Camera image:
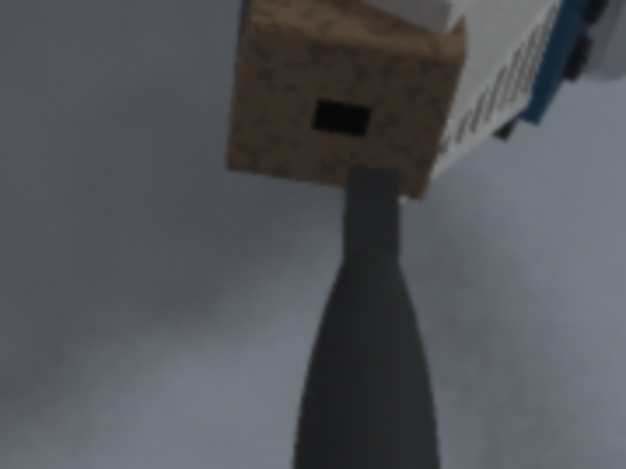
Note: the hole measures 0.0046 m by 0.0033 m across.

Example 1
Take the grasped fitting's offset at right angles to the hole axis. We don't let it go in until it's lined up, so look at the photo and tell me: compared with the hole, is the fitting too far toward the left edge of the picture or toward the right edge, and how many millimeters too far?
Toward the right edge, 2.6 mm
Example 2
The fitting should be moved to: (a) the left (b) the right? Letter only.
a
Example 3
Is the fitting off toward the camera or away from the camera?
away from the camera
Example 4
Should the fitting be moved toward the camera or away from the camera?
toward the camera
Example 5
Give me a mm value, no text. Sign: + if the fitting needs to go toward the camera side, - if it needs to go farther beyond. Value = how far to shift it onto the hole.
3.4
